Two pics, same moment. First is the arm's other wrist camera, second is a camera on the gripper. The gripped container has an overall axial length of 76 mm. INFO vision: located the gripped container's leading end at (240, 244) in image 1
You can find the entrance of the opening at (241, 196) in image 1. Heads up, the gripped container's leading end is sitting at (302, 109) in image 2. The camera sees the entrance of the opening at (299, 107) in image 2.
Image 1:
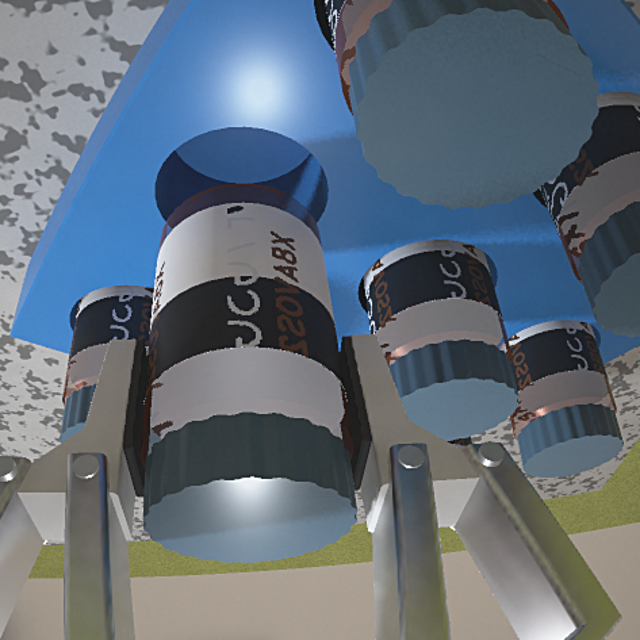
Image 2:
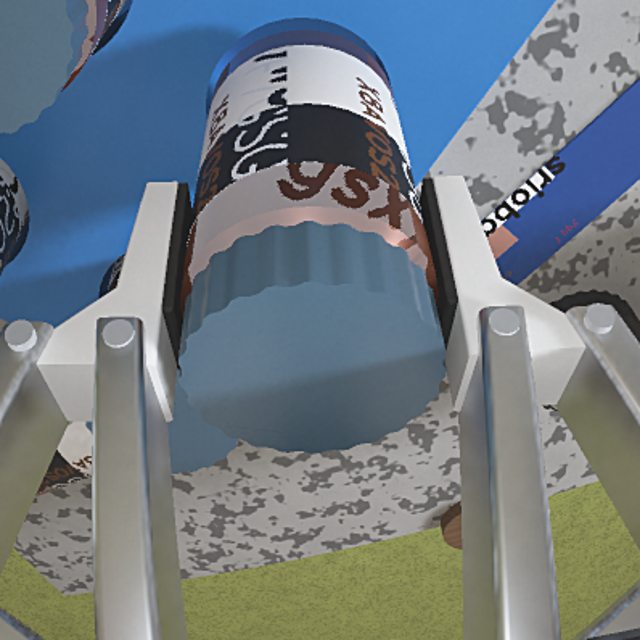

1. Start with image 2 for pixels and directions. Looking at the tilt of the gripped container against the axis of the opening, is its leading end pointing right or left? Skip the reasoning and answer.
Right
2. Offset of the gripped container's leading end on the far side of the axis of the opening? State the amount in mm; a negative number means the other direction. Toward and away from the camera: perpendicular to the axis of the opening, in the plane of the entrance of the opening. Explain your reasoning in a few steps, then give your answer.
Image 2: leading end at (302, 109), opening at (299, 107)
Image 1: leading end at (240, 244), opening at (241, 196)
Let g be the gap along the axis, d the offset away from image 2's camera, and s the offset to the right in image 2
s ≈ 0.5 mm
In image 2 it looks 0.4 mm out along the axis: 0.4 g + 0.92 d = 0.4
In image 1 it looks 12.2 mm out along the axis: 0.67 g - 0.73 d + 0.08 s = 12.2
Solving: g = 12.6 mm, d = -5.1 mm
Answer: -5.1
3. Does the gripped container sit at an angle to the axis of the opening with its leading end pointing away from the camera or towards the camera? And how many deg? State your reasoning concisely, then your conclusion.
If it were straight, the gripped container would be seen about 24° from end-on
It's seen about 30° from end-on
Its back end leans 30 - 24 = 6° away from the camera, so its leading end points towards the camera
Answer: Towards, 6°
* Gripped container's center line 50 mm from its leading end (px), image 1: (245, 406)
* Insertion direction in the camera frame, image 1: [-0.04, -0.87, 0.49]
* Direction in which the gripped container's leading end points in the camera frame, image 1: [-0.08, -0.81, 0.58]
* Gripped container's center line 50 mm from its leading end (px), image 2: (307, 258)
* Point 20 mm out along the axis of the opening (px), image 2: (303, 144)
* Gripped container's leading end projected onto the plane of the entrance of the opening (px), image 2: (299, 88)
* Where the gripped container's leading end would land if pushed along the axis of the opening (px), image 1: (241, 210)
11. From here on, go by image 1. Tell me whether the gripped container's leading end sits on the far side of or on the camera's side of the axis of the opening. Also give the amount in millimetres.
Far side, 5.0 mm
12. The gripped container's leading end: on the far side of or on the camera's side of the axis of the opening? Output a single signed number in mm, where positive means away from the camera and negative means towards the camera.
5.0
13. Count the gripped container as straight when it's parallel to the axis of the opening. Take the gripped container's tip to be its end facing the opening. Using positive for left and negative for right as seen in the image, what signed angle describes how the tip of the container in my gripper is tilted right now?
2°
